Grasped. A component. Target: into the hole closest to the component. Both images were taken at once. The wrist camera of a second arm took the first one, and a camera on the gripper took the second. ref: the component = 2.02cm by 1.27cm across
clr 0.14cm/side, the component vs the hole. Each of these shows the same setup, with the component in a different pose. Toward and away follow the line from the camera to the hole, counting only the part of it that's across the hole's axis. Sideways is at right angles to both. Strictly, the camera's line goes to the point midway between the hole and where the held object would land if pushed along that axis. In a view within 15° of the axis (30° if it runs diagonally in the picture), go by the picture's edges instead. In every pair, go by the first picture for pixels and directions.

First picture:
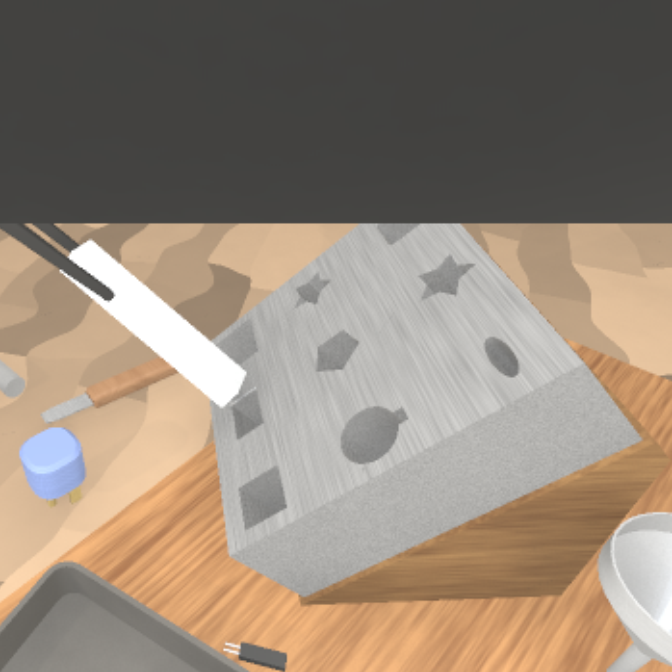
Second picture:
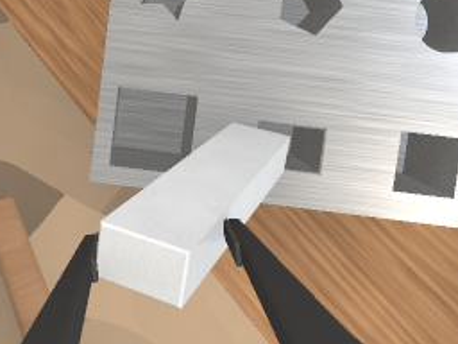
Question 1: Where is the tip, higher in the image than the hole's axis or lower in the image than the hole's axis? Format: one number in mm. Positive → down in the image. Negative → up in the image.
-5.8
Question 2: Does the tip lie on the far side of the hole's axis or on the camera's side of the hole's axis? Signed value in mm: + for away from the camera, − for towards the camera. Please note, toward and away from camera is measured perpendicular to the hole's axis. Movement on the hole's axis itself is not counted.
10.6
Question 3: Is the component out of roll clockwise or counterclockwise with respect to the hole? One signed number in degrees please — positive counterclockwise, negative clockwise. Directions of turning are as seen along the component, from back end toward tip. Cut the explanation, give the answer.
-3
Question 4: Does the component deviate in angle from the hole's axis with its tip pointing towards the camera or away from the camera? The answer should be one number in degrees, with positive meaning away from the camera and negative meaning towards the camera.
-24
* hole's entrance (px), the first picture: [245, 413]

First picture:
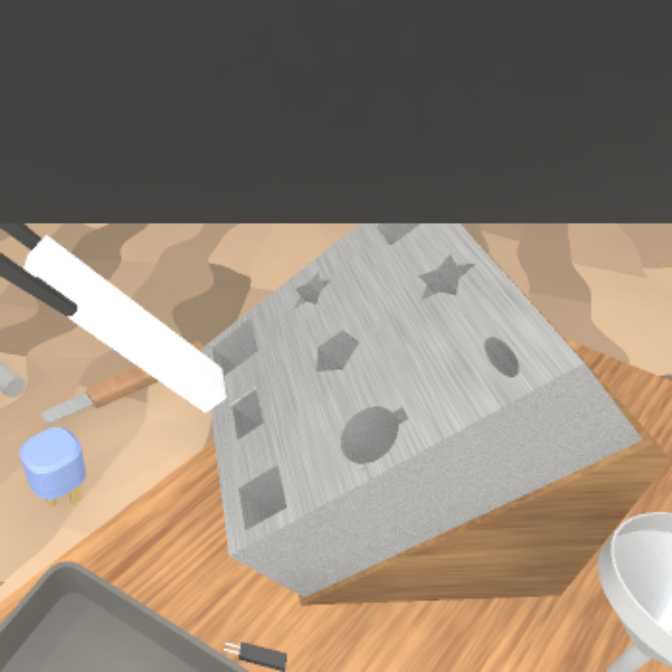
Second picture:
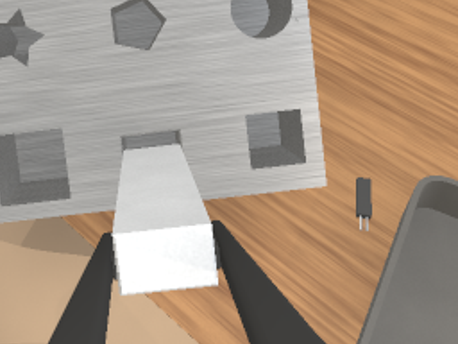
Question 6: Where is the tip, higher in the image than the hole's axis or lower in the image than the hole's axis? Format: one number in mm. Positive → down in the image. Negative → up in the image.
0.0
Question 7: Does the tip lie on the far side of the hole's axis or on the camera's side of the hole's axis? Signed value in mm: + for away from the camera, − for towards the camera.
0.0
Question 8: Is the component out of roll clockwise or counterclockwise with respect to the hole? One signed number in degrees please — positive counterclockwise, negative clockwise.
0
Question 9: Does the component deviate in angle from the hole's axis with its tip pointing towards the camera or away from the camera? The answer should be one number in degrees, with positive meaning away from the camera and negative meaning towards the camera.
0
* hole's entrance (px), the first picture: [245, 413]

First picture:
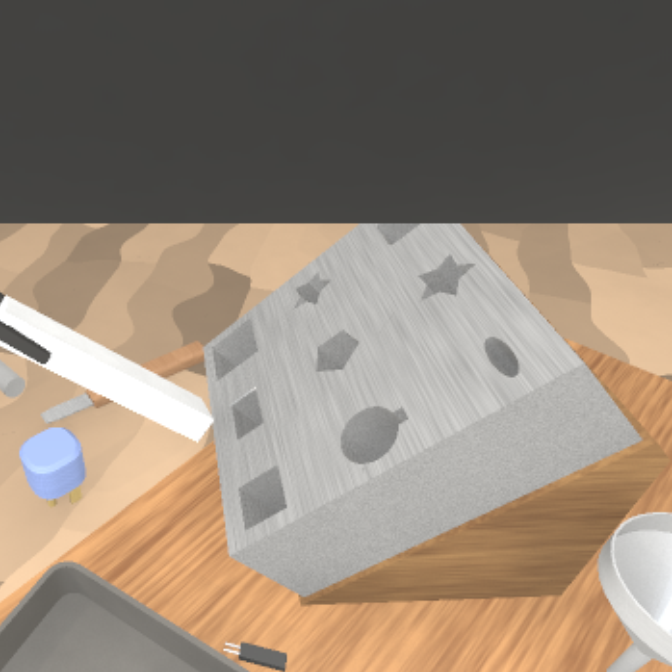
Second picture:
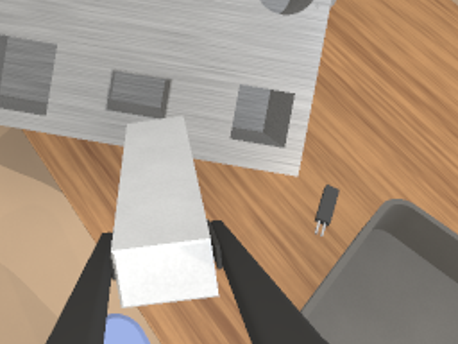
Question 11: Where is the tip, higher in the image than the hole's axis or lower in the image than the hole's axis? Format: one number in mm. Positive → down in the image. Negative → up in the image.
14.7
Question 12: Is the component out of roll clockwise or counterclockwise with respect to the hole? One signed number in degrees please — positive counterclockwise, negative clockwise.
18
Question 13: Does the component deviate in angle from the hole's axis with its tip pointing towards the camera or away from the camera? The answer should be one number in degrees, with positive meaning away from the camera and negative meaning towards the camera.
-4
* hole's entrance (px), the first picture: [245, 413]

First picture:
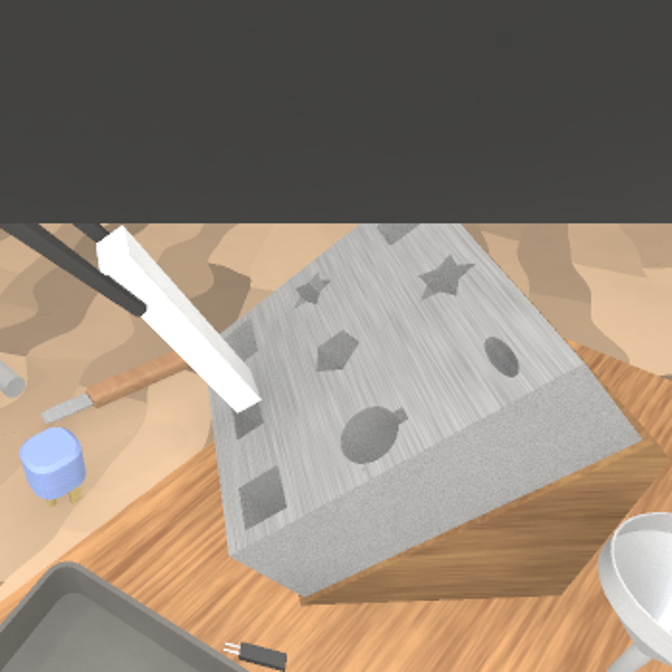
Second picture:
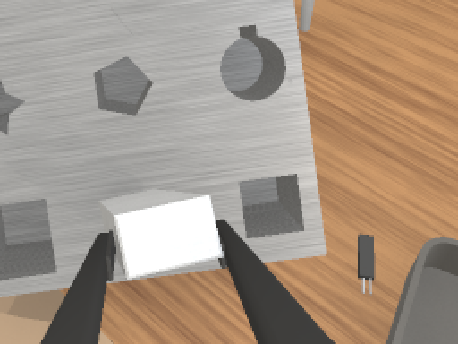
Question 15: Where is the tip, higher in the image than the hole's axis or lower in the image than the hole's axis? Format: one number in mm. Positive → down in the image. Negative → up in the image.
-7.9
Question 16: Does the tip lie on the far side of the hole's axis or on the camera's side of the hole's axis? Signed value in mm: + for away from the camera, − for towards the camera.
-0.5
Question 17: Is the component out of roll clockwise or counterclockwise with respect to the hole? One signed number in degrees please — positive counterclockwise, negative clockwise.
3
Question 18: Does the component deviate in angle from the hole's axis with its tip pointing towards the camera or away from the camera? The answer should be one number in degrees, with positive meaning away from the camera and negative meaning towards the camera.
12
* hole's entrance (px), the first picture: [245, 413]

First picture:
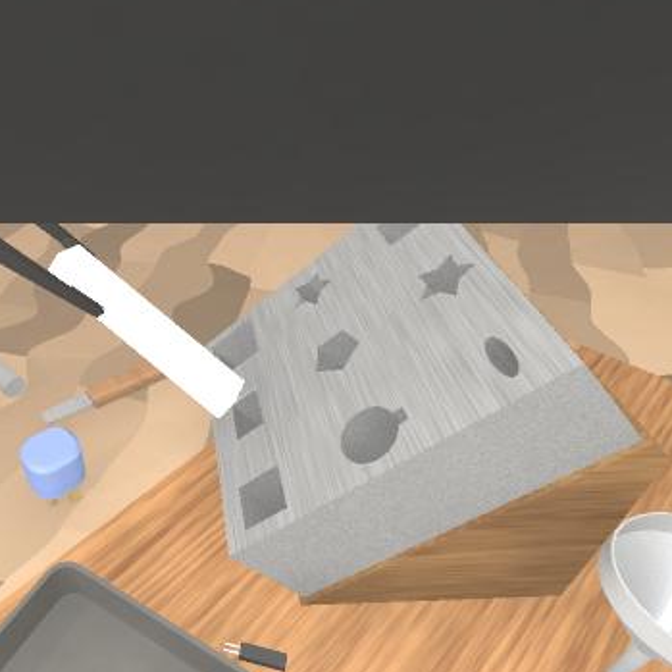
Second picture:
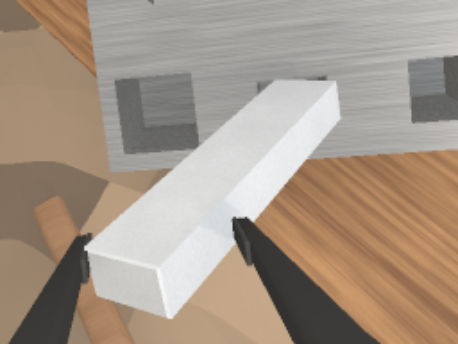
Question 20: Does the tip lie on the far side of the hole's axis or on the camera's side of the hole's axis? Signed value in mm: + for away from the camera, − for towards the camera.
-5.8
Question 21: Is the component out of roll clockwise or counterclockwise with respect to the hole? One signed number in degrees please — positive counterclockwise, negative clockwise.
0
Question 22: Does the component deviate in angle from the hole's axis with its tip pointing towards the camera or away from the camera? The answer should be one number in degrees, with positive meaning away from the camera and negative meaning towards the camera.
-28
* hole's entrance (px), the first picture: [245, 413]

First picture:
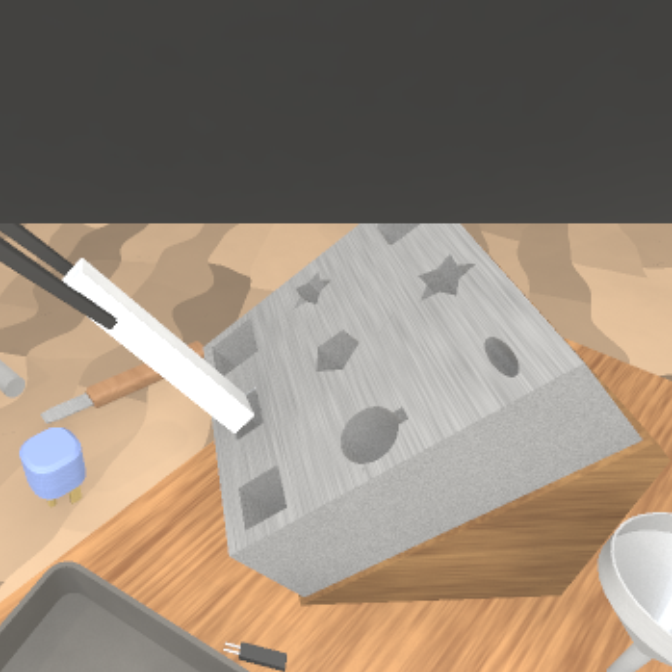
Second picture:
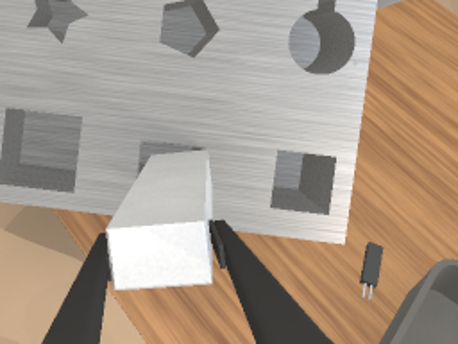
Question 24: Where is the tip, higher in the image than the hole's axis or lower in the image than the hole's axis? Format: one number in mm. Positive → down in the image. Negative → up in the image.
1.7
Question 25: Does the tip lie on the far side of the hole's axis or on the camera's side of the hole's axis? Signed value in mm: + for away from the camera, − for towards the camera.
-3.2
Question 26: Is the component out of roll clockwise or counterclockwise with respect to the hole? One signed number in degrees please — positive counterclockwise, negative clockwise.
14
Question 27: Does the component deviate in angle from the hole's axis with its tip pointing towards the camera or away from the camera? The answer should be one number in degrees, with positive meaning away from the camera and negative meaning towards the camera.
-6
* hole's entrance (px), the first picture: [245, 413]
